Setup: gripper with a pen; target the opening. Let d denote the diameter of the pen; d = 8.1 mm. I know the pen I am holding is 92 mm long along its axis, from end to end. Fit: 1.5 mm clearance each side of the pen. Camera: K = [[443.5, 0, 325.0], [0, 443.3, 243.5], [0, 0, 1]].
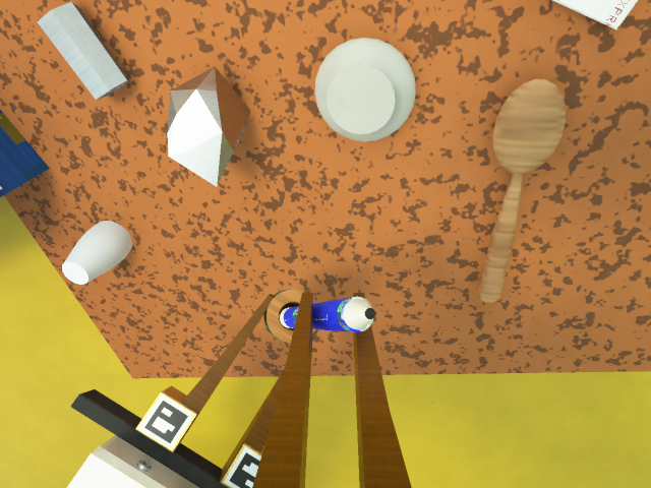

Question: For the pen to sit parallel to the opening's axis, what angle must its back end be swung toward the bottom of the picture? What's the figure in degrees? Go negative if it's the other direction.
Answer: 1
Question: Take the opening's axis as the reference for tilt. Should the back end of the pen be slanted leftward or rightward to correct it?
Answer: It should be slanted leftward.
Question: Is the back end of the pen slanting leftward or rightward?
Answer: It slants rightward.
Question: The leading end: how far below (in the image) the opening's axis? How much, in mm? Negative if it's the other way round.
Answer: 0.7
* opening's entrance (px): x=293, y=315
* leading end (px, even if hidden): x=289, y=317
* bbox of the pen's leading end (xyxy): [281, 310, 296, 325]
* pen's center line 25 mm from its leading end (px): x=302, y=317
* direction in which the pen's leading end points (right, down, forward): [-0.27, 0.17, 0.95]
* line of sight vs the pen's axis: 11°
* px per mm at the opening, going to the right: 2.5
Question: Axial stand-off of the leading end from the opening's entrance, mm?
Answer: Hard to tell when looking along the axis: about 0 to 11 mm. A look from the side would settle it.
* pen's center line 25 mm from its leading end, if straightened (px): x=291, y=318
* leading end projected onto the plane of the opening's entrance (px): x=289, y=317
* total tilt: 9°
